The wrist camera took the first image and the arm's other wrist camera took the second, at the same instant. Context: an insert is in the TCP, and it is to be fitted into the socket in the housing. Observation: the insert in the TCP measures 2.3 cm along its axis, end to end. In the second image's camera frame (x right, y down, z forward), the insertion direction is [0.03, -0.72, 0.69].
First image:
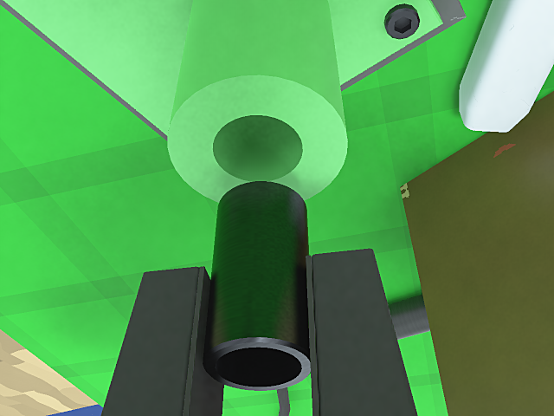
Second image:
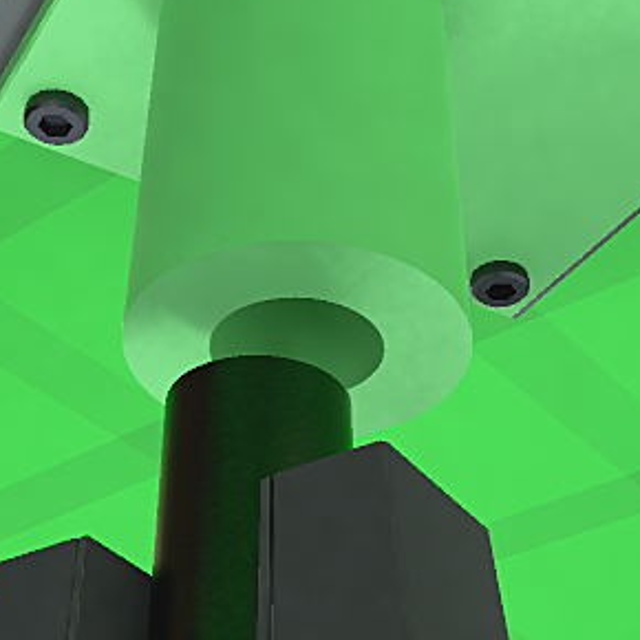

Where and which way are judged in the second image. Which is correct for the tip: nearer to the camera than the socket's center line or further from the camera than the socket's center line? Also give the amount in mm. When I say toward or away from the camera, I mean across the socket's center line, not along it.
4.0 mm nearer
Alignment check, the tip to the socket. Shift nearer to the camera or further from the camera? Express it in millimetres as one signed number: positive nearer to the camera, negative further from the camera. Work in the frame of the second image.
-4.0
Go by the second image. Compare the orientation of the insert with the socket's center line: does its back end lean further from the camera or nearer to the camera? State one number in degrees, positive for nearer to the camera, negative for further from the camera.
0
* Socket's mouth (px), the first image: [257, 150]
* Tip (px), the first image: [262, 212]
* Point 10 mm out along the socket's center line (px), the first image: [256, 204]
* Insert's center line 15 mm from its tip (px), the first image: [260, 308]
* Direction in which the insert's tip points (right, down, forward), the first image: [0.00, -0.74, 0.67]
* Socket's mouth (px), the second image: [296, 350]
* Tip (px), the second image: [258, 407]
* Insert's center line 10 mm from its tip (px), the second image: [254, 551]
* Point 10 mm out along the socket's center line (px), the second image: [294, 477]
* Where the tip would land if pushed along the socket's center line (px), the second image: [261, 315]
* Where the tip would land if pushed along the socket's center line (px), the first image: [262, 174]
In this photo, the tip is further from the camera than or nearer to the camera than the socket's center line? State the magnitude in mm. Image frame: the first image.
4.6 mm further
